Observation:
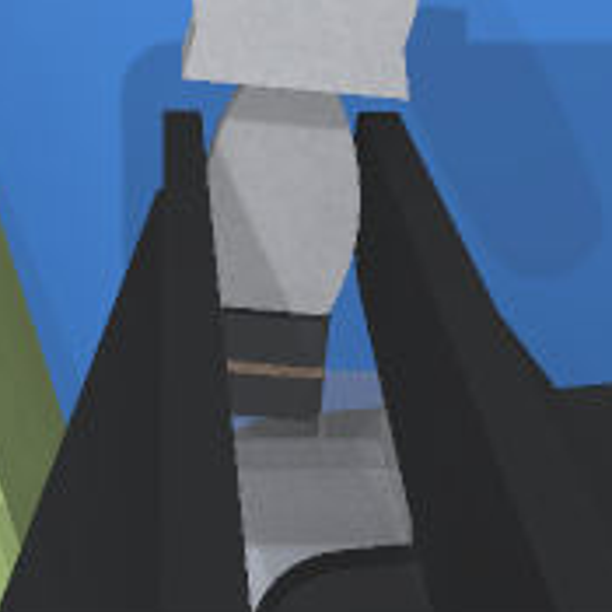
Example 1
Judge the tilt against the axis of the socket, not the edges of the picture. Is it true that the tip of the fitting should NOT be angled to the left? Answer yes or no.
yes
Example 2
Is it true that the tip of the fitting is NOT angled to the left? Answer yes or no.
no
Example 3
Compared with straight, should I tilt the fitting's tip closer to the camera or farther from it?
Farther from the camera.
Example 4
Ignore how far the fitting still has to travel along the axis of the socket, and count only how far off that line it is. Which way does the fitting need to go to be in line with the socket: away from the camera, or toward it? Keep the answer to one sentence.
It needs to go away from the camera.
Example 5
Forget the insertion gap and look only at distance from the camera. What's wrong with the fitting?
Too close to the camera.
